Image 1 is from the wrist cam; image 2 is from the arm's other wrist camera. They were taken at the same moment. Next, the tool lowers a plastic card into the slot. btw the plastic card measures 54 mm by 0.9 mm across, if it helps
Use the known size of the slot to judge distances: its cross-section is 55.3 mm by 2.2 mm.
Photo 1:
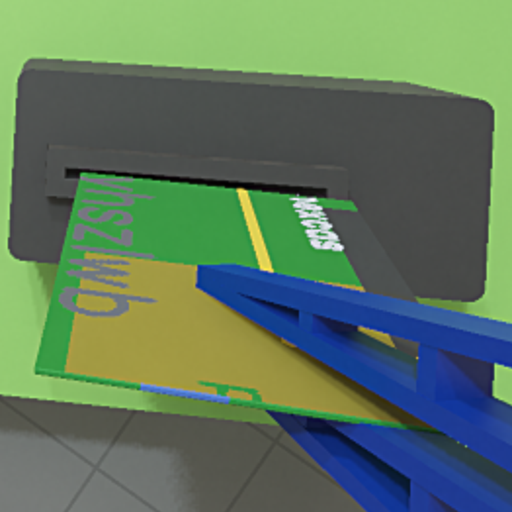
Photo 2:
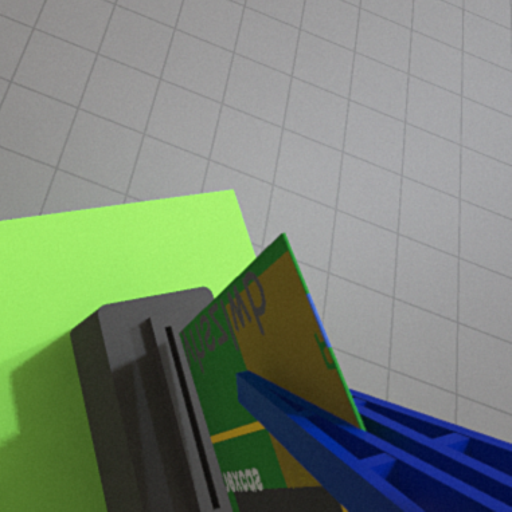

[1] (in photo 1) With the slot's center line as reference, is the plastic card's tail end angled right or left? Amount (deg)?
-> Left, 6°
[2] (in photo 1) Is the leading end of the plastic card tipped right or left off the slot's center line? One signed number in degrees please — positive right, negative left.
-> +6
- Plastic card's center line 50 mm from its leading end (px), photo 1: [233, 285]
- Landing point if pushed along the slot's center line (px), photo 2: [195, 421]
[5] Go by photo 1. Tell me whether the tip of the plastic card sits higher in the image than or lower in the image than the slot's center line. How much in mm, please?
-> Higher, 0.6 mm
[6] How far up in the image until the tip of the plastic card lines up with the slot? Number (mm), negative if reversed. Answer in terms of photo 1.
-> -0.6
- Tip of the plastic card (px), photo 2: [206, 419]
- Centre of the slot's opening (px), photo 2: [191, 413]
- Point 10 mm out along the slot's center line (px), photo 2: [204, 411]
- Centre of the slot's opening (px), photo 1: [194, 183]
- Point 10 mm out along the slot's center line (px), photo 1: [201, 192]
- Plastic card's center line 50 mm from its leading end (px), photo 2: [266, 395]
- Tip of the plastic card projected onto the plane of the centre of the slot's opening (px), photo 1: [205, 180]
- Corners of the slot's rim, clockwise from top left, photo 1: [66, 168], [326, 188], [326, 199], [65, 178]
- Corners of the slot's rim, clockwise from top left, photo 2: [165, 327], [171, 326], [219, 507], [213, 509]
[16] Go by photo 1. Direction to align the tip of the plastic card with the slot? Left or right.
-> Left
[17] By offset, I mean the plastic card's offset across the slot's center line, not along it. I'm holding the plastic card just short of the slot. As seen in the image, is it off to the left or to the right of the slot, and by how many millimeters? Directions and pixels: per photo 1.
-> To the right, 2.5 mm
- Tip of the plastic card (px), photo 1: [212, 188]
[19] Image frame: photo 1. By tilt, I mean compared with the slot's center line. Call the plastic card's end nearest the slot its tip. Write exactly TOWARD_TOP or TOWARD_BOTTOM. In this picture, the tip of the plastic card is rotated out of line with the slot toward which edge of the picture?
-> TOWARD_TOP
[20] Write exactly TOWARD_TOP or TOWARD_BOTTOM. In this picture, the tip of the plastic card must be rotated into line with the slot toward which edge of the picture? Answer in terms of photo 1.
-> TOWARD_BOTTOM
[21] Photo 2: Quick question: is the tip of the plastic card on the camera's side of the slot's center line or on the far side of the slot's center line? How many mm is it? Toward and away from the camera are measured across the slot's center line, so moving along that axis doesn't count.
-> Far side, 1.0 mm
